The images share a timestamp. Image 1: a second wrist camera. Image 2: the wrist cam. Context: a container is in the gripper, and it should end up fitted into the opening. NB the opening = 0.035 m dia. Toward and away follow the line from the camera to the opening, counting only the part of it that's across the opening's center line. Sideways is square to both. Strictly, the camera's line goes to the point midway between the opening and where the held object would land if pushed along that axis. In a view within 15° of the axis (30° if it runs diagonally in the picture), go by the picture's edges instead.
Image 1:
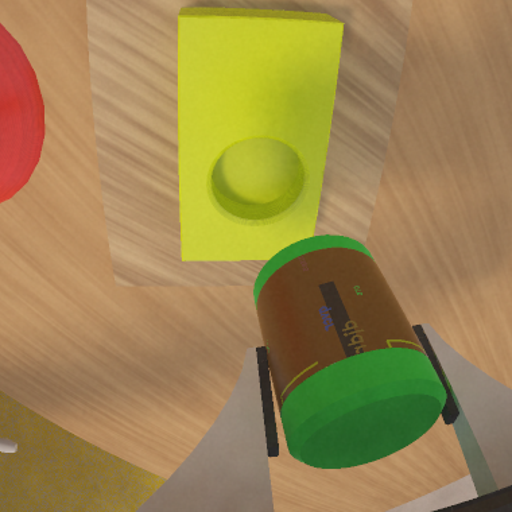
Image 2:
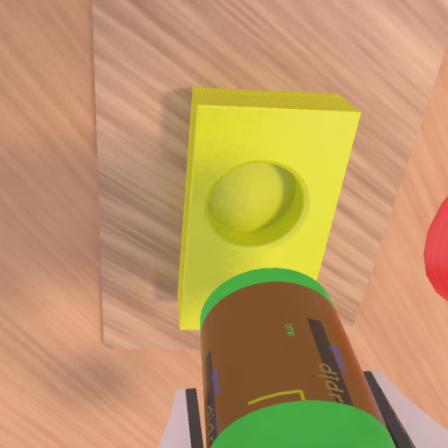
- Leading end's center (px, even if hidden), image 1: (314, 280)
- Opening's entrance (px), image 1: (258, 183)
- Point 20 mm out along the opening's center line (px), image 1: (266, 213)
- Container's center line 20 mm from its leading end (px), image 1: (335, 335)
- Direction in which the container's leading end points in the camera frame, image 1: [-0.14, -0.49, 0.86]
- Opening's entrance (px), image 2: (256, 209)
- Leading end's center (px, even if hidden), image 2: (264, 315)
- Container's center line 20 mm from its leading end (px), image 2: (279, 379)
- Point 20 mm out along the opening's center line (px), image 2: (268, 239)
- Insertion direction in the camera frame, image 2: [-0.04, -0.50, 0.87]
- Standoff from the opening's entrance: 54.7 mm
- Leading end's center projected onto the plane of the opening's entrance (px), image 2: (233, 210)
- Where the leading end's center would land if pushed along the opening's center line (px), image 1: (281, 180)
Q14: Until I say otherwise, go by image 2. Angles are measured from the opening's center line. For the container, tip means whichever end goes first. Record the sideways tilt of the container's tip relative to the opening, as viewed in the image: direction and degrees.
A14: Right, 2.3°
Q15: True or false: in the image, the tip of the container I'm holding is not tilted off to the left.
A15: True
